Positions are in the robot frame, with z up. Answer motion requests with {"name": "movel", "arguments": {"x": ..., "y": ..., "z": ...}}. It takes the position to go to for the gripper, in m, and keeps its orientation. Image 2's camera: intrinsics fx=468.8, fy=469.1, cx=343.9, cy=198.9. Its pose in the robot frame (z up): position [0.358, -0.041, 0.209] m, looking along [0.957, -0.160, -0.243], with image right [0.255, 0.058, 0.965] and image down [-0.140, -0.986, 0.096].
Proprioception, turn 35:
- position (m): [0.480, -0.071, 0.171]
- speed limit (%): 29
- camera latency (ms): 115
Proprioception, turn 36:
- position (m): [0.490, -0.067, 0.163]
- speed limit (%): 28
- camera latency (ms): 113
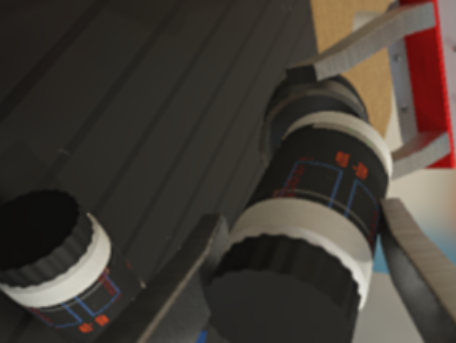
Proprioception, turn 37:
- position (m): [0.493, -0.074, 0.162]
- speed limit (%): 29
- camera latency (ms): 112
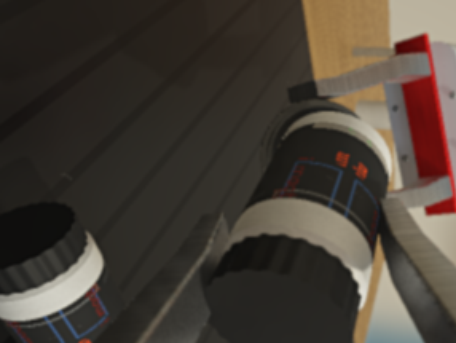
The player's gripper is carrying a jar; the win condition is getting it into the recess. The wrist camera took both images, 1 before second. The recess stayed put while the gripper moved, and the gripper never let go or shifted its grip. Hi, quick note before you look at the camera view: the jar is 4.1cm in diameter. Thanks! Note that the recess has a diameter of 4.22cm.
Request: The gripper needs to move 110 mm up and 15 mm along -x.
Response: {"name": "movel", "arguments": {"x": 0.478, "y": -0.074, "z": 0.272}}
